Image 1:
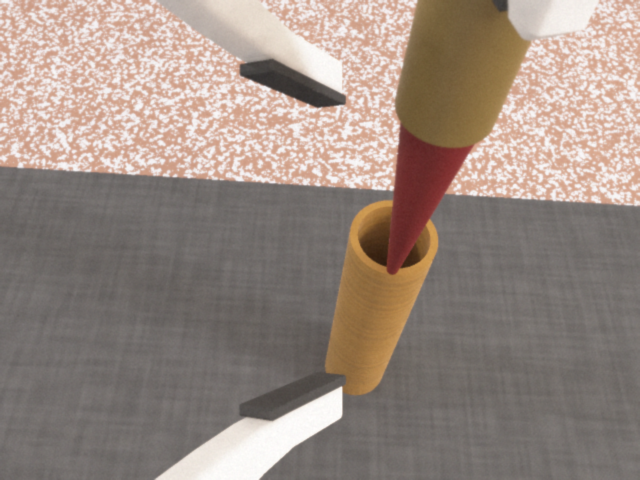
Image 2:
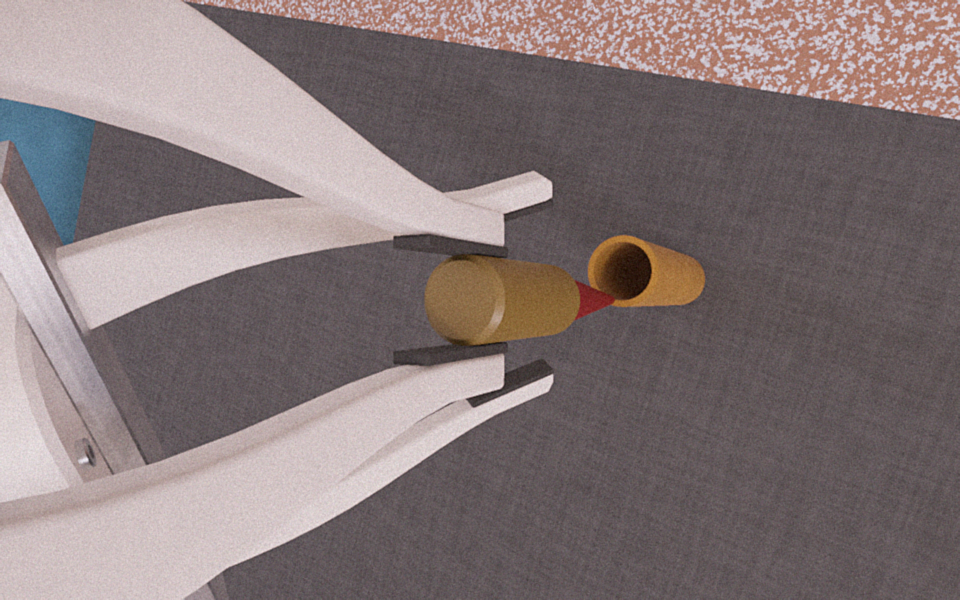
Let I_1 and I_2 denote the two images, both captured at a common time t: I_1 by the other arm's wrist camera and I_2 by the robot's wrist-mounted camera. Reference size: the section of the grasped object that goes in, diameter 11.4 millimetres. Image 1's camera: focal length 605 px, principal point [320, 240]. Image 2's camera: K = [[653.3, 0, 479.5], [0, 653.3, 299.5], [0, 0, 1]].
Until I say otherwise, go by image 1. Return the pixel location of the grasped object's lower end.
[392, 269]
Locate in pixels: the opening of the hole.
[394, 236]
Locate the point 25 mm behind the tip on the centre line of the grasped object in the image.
[417, 193]
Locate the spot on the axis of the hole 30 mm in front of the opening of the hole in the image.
[424, 136]
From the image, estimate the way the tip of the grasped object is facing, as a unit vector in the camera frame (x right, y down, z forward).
[-0.06, 0.53, 0.85]
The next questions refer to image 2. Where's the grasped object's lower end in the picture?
[610, 299]
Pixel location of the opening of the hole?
[622, 271]
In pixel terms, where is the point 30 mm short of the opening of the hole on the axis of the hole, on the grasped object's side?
[584, 265]
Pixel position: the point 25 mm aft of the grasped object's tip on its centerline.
[578, 299]
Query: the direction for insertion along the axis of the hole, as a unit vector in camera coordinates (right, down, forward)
[0.46, 0.00, 0.89]
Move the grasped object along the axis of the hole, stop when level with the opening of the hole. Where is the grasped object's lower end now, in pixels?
[610, 299]
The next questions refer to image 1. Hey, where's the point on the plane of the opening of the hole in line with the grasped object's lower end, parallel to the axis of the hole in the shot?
[392, 270]
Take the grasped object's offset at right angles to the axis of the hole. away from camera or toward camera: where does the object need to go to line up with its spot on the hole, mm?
away from camera, 7.7 mm
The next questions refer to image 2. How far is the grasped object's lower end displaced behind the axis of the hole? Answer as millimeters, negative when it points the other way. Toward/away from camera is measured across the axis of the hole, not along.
2.4
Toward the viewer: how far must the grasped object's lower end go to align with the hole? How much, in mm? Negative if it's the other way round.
2.4
